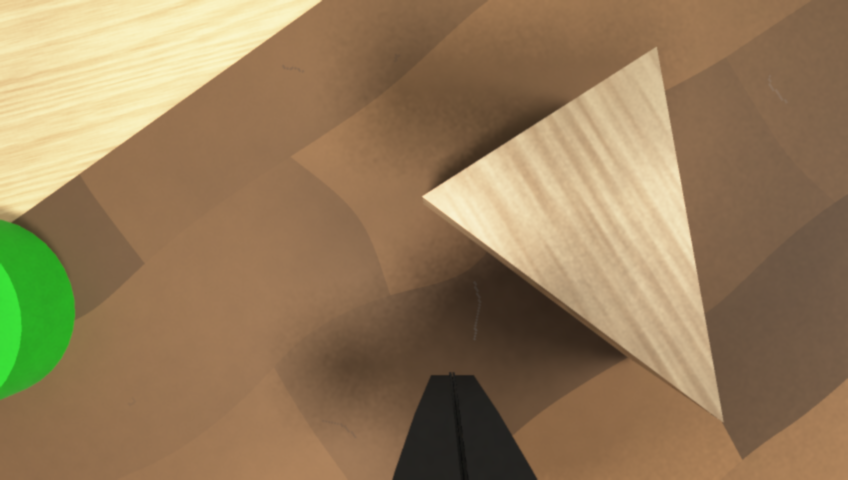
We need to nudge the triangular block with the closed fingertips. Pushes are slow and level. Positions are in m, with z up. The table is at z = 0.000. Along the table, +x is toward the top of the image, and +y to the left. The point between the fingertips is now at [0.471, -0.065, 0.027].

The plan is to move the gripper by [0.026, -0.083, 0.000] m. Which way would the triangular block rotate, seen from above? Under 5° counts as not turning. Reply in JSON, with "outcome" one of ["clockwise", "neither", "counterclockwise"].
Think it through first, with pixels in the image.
The push goes from [451, 387] to [760, 294].
In the image, it goes mostly right.
The center of mass is at [568, 223]. Projected to the push's height, it's at [574, 223].
The push's line passes below the center of mass.
Pushing right, below the center of mass, turns it counterclockwise.
Answer: {"outcome": "counterclockwise"}

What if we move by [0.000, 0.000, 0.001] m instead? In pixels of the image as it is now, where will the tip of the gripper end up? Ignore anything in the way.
[451, 388]

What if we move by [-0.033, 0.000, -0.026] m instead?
[446, 452]
